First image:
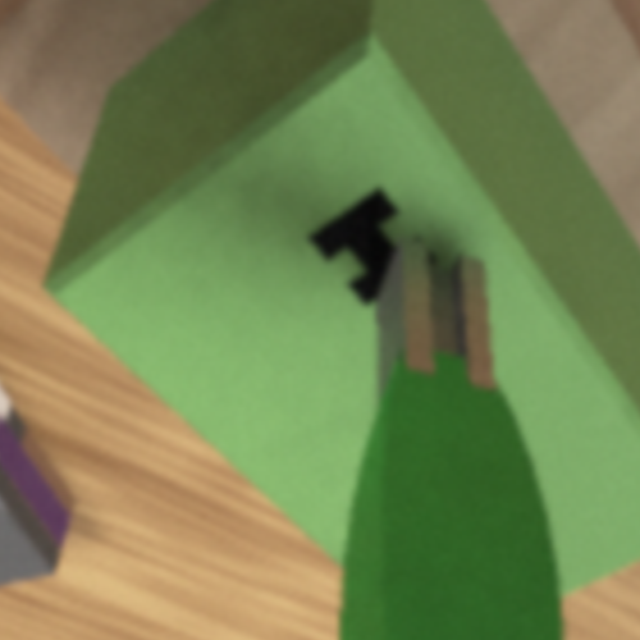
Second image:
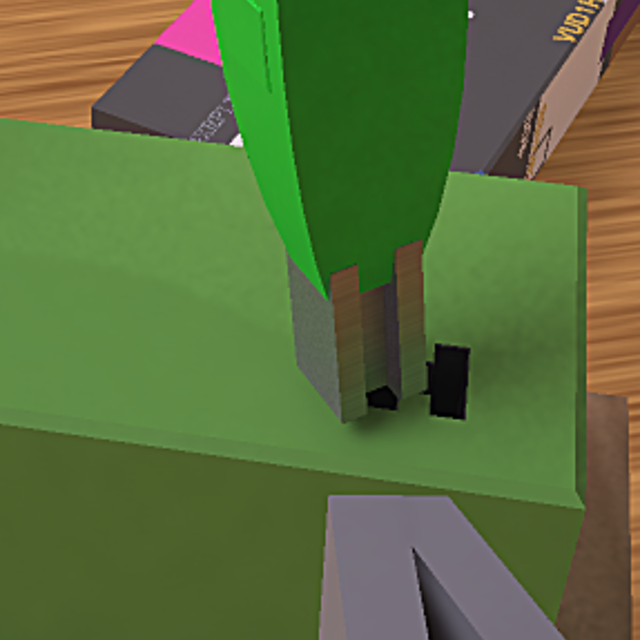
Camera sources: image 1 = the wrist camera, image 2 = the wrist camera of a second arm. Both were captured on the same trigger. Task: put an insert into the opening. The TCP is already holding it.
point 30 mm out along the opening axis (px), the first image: (345, 546)
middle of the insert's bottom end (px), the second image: (361, 380)
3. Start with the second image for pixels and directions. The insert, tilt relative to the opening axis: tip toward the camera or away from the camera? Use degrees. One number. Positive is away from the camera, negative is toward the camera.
-1
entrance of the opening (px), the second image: (416, 376)
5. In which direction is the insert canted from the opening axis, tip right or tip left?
right
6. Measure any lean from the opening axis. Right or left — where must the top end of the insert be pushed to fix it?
It must be pushed to the right.
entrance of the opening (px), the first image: (372, 249)
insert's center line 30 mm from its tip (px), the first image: (447, 626)
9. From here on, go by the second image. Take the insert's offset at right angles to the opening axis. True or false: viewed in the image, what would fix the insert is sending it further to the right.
True
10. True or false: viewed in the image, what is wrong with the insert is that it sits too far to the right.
False
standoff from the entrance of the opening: 1.4 mm
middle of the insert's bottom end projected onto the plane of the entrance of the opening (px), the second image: (359, 395)
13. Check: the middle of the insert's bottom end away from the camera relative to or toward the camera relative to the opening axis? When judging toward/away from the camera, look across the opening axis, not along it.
toward
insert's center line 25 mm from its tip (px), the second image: (340, 57)
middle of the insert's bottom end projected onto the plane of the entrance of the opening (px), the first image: (429, 269)
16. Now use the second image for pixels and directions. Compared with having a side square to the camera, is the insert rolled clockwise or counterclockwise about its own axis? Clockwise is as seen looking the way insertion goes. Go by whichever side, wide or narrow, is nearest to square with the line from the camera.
counterclockwise
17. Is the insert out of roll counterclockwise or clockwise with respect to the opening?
counterclockwise
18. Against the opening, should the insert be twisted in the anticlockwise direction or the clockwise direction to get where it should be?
clockwise
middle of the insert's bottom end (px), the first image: (429, 281)
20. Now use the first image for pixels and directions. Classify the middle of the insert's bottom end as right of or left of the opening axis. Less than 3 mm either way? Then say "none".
right
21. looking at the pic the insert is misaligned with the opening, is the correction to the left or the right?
to the left
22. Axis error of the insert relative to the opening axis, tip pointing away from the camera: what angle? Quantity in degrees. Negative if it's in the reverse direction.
-7
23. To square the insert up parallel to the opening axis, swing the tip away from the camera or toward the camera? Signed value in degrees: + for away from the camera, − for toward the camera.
7
